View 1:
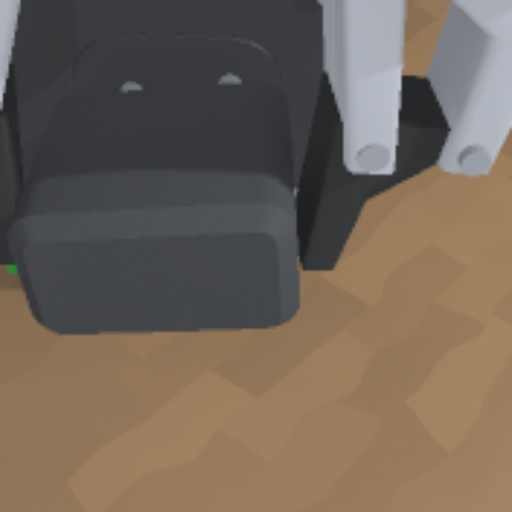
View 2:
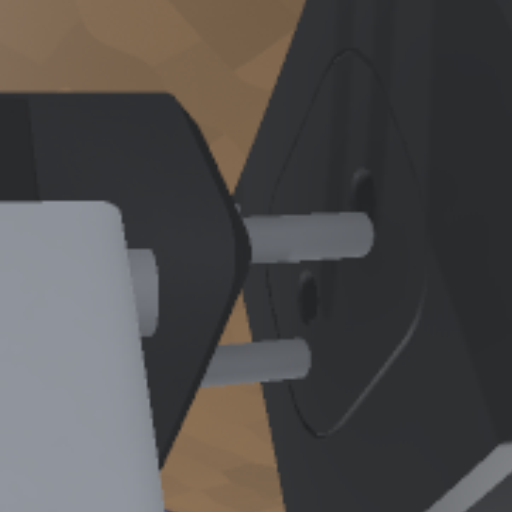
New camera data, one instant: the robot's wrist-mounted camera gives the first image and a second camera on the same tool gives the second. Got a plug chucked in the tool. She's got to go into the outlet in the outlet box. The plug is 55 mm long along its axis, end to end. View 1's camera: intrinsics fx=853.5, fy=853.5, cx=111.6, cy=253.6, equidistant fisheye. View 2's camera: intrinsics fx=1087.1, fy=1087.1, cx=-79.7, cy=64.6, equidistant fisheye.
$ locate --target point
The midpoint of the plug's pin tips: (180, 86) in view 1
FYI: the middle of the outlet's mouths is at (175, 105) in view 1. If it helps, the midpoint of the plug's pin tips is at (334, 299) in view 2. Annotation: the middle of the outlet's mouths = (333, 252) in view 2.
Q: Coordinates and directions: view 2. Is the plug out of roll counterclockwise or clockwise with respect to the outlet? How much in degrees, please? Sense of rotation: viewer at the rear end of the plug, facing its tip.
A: 11° counterclockwise
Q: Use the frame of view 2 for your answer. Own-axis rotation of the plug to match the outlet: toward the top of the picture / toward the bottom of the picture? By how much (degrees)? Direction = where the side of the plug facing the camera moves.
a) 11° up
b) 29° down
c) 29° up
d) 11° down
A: d
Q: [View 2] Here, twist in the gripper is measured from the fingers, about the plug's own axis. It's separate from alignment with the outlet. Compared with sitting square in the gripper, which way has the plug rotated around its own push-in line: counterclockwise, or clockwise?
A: It has rotated counterclockwise, by 11 degrees.
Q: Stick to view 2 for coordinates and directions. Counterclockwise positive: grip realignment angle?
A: -11°
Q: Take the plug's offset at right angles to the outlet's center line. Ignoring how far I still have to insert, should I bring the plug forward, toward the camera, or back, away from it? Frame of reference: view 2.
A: I should bring it back.
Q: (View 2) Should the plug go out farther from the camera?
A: Yes
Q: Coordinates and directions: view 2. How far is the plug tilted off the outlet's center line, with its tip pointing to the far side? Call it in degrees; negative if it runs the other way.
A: 7
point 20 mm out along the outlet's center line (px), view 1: (177, 171)
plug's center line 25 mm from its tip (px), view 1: (170, 161)
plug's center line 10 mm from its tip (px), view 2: (248, 306)
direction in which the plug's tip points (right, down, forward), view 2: [0.99, 0.01, 0.14]
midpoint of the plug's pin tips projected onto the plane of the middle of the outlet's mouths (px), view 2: (343, 298)
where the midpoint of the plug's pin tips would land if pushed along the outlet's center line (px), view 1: (180, 83)
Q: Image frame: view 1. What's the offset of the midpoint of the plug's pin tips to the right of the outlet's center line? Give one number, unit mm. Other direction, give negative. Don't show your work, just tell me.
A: 1
